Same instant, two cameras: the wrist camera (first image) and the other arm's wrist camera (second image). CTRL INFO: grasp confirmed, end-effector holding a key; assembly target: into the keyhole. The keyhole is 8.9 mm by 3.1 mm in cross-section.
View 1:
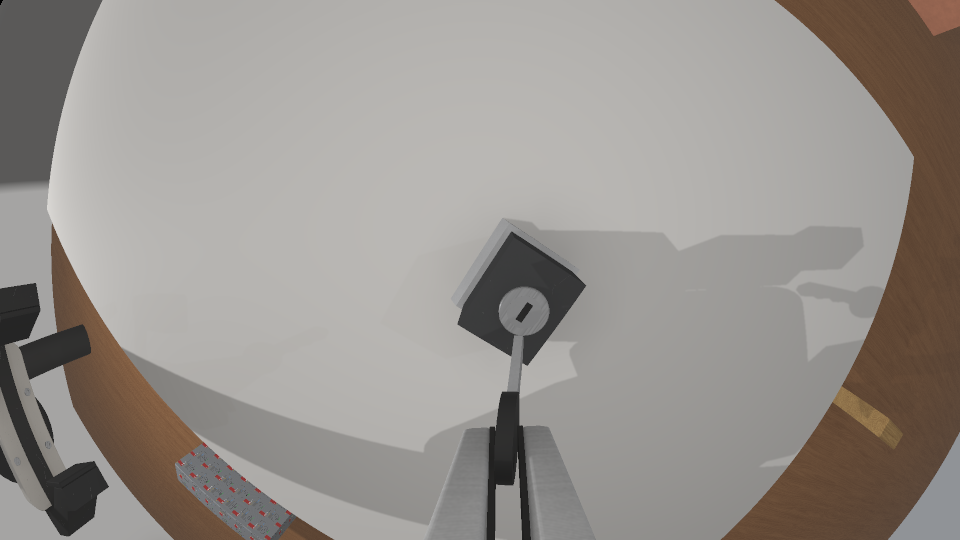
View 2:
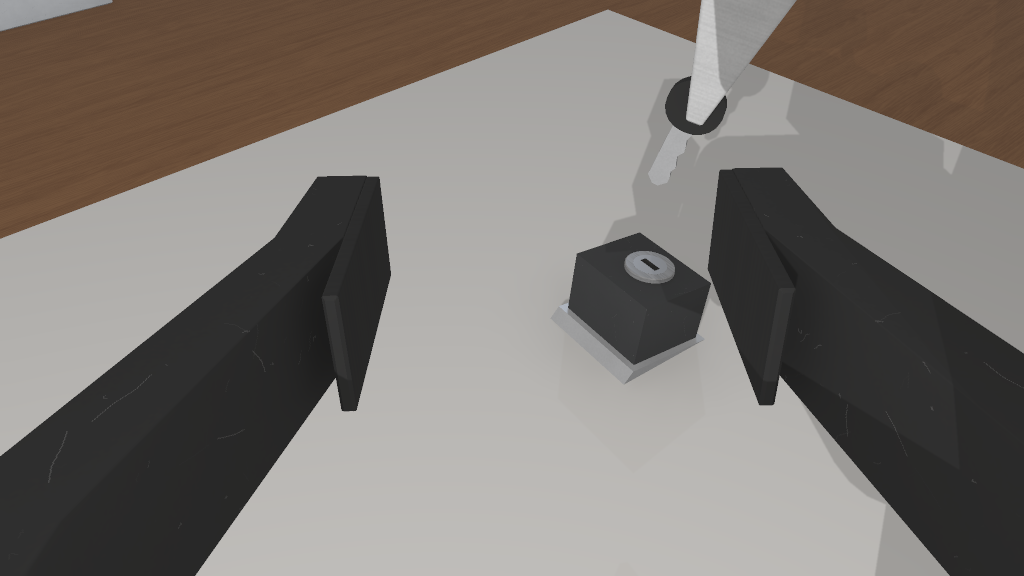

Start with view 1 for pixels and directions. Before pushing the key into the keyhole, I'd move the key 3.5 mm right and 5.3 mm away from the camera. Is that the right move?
Not yet. Swing the key's back end 9 degrees right and 12 degrees towards the camera, pivoting on its leading end. Roll it 35 degrees clockwise, as seen from its back end. Then make that move, and push it straight in.
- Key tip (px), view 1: (519, 340)
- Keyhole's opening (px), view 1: (524, 312)
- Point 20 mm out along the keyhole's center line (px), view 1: (528, 330)
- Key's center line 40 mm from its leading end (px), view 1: (506, 450)
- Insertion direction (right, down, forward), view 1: [0.04, -0.23, 0.97]
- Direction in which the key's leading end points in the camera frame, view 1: [0.15, -0.46, 0.88]
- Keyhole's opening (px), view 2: (650, 264)
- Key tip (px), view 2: (655, 182)
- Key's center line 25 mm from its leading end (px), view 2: (682, 131)
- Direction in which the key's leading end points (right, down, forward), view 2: [-0.27, 0.65, 0.71]
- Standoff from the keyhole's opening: 39.9 mm
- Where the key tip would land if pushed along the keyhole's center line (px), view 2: (637, 266)
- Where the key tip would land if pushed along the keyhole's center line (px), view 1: (513, 302)
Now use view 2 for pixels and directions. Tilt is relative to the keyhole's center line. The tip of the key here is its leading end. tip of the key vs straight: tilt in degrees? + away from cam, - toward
+8°
